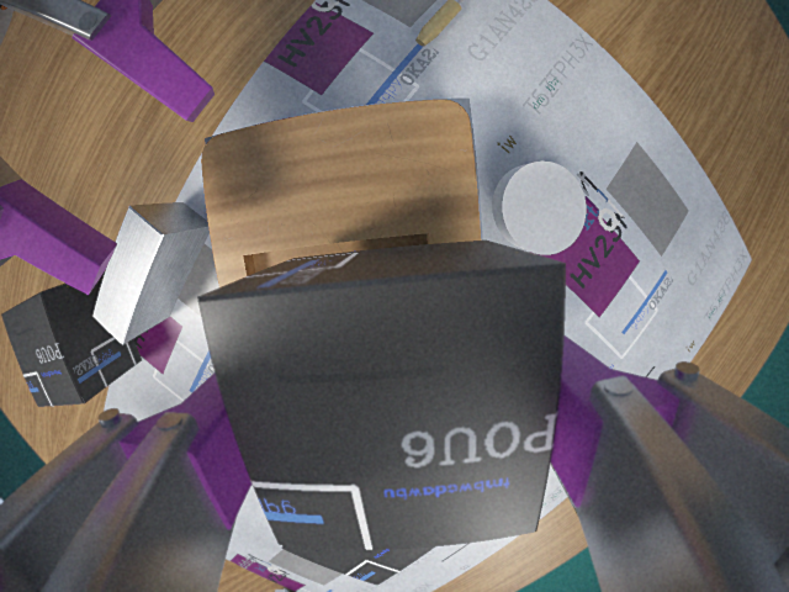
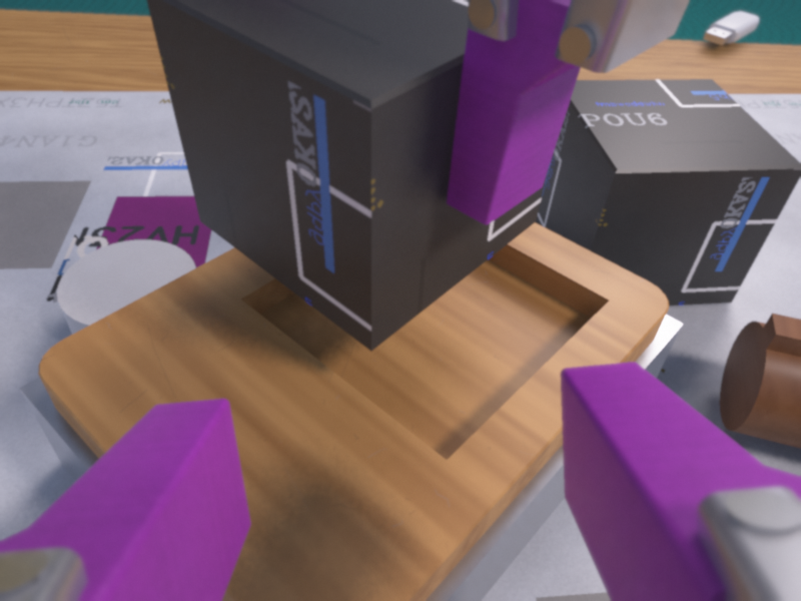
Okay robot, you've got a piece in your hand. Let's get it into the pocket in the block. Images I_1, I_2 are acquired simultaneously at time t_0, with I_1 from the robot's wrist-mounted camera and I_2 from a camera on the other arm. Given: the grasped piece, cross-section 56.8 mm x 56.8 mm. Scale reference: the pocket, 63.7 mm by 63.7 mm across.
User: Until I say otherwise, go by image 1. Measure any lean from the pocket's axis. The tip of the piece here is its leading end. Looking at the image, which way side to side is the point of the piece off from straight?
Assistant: Right
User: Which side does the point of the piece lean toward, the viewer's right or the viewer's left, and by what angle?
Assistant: The viewer's right, 1.9°
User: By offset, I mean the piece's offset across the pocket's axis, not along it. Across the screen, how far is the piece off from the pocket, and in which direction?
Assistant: 17 mm to the right
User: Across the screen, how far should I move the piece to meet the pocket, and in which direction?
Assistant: 17 mm to the left
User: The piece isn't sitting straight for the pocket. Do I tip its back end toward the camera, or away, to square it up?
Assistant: Away
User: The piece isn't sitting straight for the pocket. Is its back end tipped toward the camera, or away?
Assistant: Toward
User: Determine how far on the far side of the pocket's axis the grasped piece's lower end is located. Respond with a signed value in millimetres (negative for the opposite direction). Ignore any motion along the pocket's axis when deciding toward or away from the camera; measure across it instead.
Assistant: -7
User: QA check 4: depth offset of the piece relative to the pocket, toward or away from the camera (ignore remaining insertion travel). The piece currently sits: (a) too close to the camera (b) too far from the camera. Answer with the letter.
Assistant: a
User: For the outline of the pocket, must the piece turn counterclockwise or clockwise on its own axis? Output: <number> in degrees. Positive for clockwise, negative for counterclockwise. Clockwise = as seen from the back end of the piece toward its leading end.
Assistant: -0.3
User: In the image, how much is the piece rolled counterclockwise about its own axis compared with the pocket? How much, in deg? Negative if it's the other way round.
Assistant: -0.3
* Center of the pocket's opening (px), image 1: (344, 335)
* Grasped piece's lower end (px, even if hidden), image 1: (397, 340)
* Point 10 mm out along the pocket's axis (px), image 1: (340, 346)
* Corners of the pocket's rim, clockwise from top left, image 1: (243, 255), (429, 233), (440, 404), (279, 414)
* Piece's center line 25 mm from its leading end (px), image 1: (395, 376)
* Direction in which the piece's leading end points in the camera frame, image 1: [0.02, -0.22, 0.98]
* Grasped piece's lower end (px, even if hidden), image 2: (370, 224)
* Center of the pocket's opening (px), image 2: (428, 299)
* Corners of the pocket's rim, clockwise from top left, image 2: (240, 299), (416, 194), (609, 300), (446, 460)
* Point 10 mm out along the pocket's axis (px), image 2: (431, 268)
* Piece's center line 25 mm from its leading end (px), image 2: (370, 132)
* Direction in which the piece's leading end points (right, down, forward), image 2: [-0.03, 0.69, 0.72]
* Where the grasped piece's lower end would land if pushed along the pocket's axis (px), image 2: (369, 267)
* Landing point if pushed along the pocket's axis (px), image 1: (397, 325)
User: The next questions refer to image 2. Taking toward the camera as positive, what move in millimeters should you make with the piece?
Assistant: 11 mm
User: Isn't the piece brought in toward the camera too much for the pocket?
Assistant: No
